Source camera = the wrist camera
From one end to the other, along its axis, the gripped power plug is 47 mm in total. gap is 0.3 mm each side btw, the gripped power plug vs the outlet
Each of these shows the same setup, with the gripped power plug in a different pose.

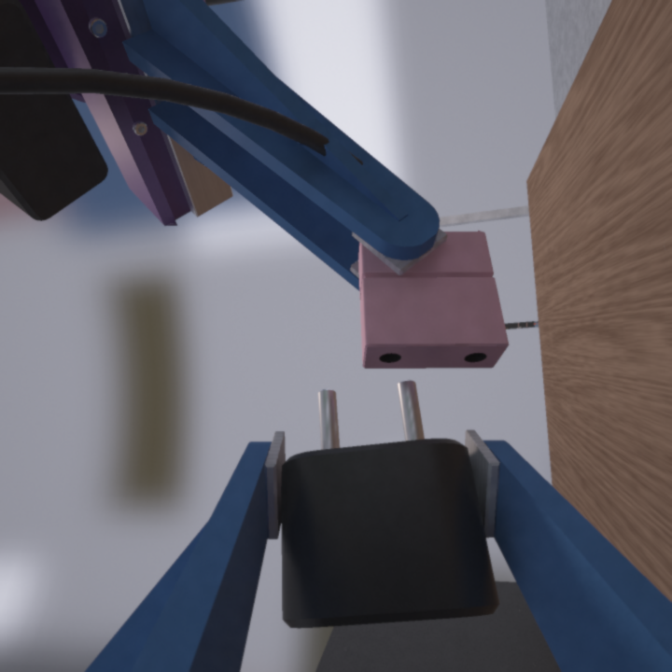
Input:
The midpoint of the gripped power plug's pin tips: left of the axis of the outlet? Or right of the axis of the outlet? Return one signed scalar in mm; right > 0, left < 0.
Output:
-15.7

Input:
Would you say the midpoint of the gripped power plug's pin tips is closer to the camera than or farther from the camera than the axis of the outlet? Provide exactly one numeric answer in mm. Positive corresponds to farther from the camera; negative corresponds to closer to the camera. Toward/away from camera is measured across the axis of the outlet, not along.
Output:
7.7
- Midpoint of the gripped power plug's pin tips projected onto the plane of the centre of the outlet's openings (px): [365, 376]
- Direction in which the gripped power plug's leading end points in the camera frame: [-0.07, -0.87, 0.48]
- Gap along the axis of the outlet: 2.7 mm

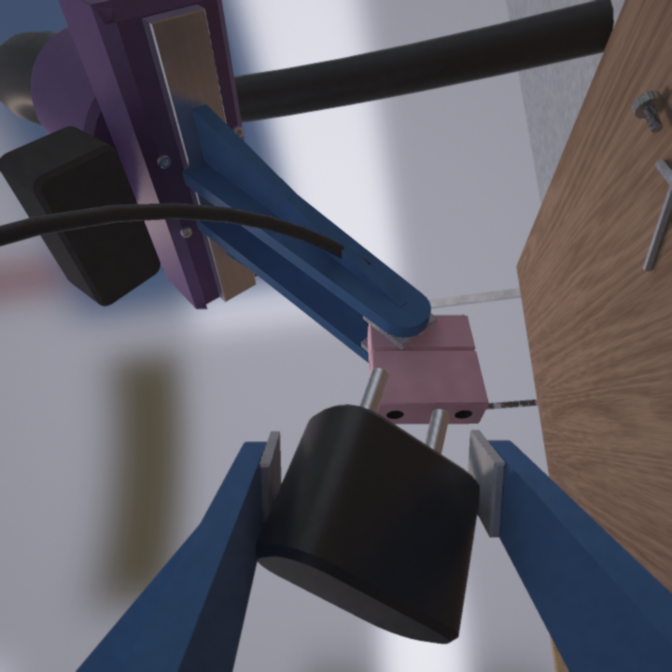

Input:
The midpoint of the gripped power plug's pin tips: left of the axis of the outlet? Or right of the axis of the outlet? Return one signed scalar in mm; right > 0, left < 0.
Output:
-3.7

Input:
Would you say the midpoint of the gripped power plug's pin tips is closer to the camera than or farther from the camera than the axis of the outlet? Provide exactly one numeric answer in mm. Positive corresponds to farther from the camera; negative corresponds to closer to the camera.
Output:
-18.7
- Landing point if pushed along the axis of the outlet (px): [410, 379]
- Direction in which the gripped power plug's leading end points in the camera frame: [0.33, -0.73, 0.60]
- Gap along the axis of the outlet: 3.8 mm

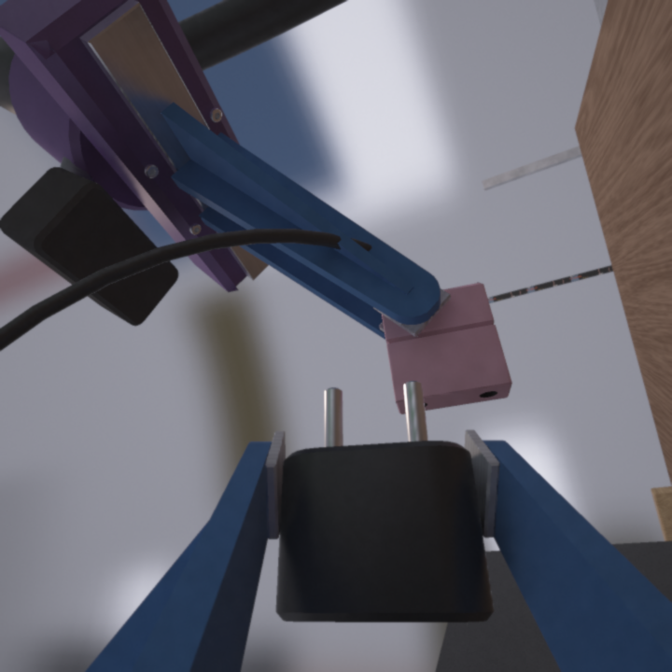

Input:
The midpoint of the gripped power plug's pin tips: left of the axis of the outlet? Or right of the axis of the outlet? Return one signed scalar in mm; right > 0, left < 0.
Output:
-19.4

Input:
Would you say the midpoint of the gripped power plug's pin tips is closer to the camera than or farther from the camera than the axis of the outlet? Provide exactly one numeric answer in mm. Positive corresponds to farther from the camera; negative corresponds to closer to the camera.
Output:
-22.4
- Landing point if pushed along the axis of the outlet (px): [372, 382]
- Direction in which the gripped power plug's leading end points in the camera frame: [-0.01, -0.87, 0.49]
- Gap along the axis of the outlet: 1.0 mm
